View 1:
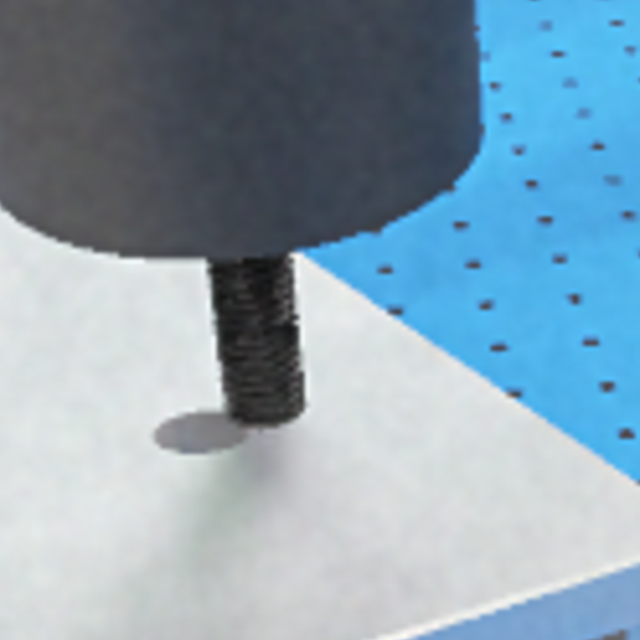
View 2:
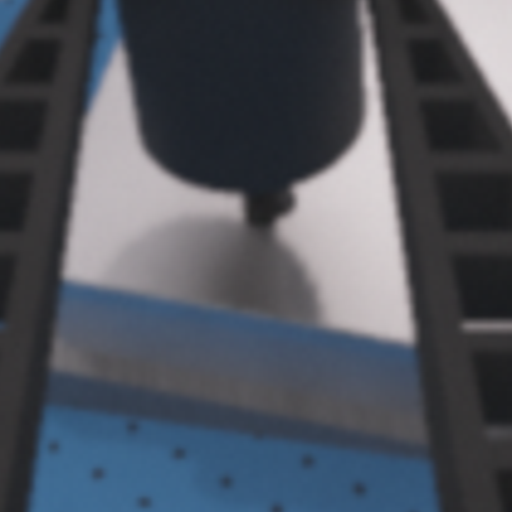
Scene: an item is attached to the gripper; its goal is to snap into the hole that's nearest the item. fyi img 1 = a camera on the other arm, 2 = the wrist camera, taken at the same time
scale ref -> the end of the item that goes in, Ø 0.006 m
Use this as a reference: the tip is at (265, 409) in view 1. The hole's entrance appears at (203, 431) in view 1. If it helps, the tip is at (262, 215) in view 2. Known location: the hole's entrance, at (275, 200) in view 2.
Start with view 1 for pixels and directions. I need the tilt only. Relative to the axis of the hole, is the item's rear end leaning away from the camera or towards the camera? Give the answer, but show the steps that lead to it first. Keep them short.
Tip at (265, 409)
20 mm back along its center line: (239, 159)
If it were straight, that would be at (244, 144)
The difference has a component of 12.0 px towards the camera
At about 4.81 px/mm, that's 12.0 / 4.81 = 2.5 mm
Its rear end leans asin(2.5 / 20) = 7° that way, so its tip points away from the camera
So: towards
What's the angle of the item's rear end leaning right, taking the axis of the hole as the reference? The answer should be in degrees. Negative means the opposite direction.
-1
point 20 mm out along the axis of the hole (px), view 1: (180, 166)
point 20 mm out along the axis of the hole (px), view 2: (278, 112)
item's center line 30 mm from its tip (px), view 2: (246, 65)
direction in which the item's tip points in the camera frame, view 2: [0.09, 0.83, 0.55]
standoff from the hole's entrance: 1.1 mm
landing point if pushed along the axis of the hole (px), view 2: (262, 220)
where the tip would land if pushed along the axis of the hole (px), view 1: (266, 422)
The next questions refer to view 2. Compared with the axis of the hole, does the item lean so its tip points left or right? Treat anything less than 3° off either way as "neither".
right
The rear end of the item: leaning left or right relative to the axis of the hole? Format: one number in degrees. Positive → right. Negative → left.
-5
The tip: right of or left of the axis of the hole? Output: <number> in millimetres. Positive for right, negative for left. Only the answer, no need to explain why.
-2.0
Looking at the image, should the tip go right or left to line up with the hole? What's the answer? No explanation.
right
